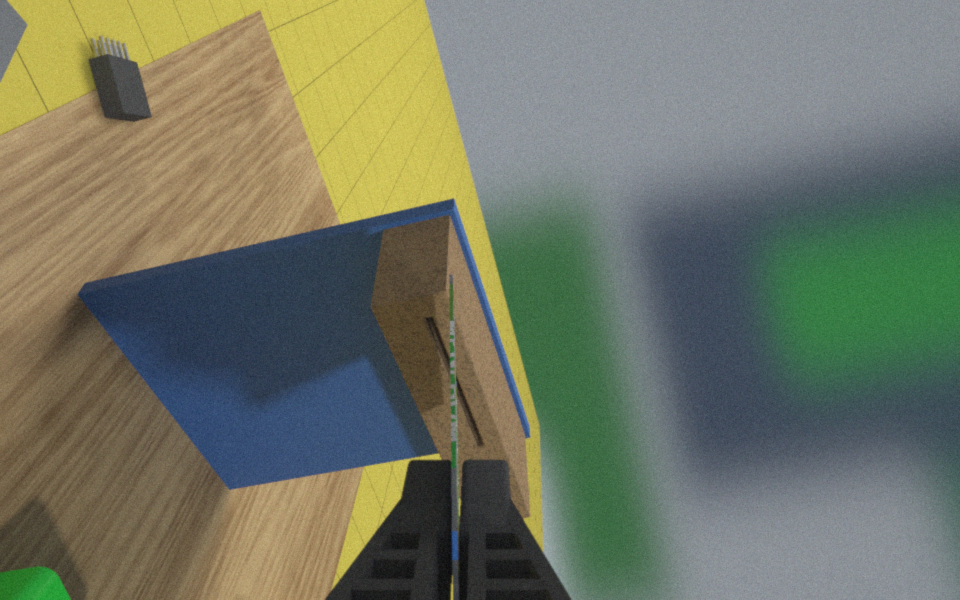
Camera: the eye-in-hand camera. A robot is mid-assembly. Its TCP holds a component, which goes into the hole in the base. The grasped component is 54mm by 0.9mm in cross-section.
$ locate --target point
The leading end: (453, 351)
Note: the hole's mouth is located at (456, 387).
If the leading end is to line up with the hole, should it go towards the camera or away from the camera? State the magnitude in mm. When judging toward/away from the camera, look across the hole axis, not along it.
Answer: away, 22.2 mm
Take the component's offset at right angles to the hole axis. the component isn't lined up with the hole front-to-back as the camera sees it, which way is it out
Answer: forward, toward the camera
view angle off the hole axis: 46°
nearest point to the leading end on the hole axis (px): (456, 409)
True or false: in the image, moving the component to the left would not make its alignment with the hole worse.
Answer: False
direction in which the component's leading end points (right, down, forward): [-0.04, -0.67, 0.74]
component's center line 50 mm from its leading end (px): (456, 520)
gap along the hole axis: 8.3 mm
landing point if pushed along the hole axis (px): (454, 330)
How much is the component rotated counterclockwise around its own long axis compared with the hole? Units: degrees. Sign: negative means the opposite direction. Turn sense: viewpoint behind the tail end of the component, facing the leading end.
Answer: -15
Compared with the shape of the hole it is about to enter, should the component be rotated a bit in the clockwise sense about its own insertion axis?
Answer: No
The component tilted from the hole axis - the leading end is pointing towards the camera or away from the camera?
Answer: towards
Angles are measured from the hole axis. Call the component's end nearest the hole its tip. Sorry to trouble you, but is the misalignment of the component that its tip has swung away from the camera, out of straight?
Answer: No
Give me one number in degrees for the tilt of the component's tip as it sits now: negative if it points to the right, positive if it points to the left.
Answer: +2°
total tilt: 4°
